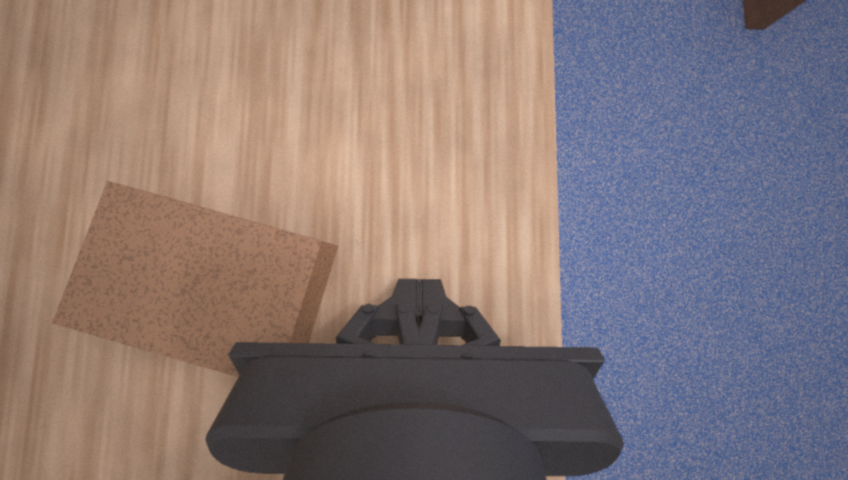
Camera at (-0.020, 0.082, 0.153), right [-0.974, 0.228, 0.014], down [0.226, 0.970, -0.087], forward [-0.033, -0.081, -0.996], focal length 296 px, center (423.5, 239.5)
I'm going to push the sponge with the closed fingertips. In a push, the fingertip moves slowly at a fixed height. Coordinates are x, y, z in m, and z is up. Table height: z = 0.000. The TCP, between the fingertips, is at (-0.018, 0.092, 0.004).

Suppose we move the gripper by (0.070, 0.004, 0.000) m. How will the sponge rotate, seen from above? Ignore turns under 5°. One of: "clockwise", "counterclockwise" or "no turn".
clockwise
